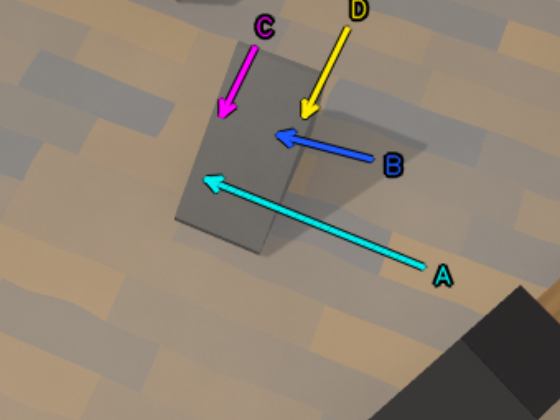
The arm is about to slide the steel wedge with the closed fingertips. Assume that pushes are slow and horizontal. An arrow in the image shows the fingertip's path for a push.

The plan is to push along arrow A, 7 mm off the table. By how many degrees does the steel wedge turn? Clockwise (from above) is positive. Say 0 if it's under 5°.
60
